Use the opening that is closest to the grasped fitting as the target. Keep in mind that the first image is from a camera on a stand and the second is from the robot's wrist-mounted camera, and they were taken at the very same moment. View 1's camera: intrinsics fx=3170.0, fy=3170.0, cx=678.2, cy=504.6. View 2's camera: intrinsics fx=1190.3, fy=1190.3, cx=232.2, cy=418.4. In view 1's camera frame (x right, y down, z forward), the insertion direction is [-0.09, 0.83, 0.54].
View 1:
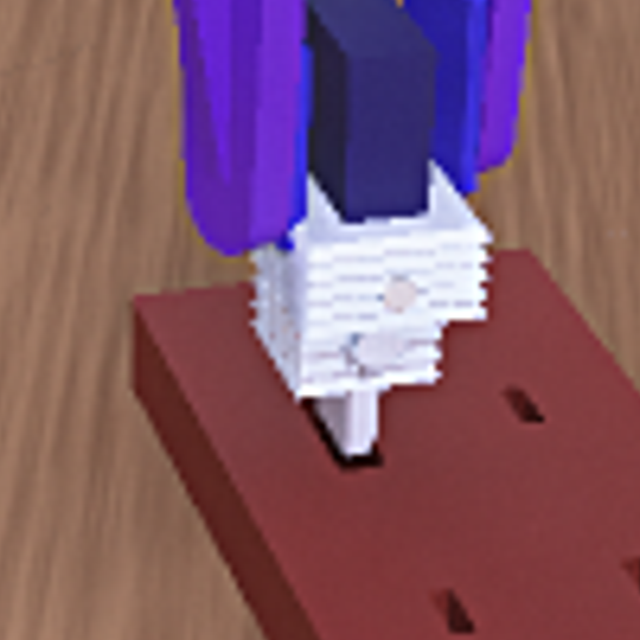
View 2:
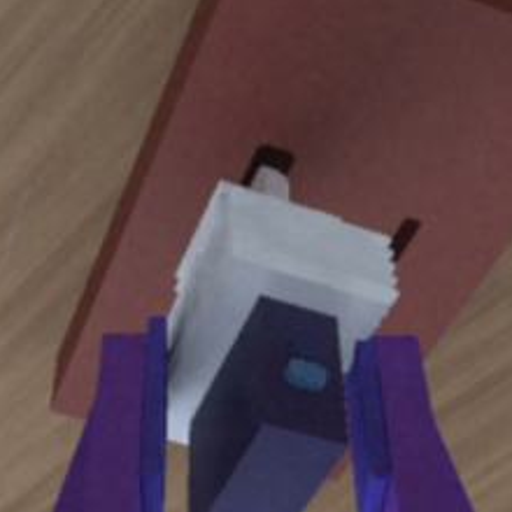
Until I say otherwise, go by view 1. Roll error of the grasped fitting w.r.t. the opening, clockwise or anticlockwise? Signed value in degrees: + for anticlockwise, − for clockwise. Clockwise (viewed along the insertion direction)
0.0

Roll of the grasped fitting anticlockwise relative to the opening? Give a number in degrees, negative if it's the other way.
0.0

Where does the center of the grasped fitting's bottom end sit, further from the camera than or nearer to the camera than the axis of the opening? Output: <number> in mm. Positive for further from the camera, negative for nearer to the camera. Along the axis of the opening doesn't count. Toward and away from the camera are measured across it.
-0.3

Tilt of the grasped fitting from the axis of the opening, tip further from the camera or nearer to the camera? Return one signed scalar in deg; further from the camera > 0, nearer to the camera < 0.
0.0

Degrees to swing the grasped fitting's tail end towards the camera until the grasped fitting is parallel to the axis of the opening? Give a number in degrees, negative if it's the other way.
0.0

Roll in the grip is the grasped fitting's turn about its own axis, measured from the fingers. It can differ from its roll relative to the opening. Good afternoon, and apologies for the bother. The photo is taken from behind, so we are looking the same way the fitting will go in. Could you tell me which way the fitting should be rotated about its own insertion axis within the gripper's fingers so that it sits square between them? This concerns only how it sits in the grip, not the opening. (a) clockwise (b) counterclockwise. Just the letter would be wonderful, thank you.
b

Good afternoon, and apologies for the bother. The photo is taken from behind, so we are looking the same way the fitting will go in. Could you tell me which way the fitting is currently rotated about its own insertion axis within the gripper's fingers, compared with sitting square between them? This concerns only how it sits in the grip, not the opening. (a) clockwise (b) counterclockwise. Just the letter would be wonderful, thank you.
a

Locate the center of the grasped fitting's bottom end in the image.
(342, 431)

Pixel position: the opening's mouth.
(341, 431)

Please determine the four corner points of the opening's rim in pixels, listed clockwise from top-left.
(296, 399), (341, 392), (387, 464), (340, 471)

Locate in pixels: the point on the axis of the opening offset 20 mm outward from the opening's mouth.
(348, 264)

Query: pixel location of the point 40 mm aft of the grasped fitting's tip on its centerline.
(355, 84)

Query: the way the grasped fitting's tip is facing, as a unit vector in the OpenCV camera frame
[-0.09, 0.83, 0.54]

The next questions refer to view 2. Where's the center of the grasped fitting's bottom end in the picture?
(255, 197)

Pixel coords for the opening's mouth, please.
(256, 194)

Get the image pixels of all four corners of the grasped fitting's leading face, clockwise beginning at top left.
(260, 165), (278, 171), (249, 226), (232, 221)

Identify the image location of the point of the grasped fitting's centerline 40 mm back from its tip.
(261, 438)

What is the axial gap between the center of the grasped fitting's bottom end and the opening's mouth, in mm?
0.2 mm

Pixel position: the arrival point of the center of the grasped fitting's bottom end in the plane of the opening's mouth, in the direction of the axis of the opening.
(255, 196)

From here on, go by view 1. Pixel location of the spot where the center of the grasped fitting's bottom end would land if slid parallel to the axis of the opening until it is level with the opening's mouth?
(342, 433)

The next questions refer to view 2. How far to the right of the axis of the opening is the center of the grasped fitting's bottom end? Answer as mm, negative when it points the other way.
-0.1
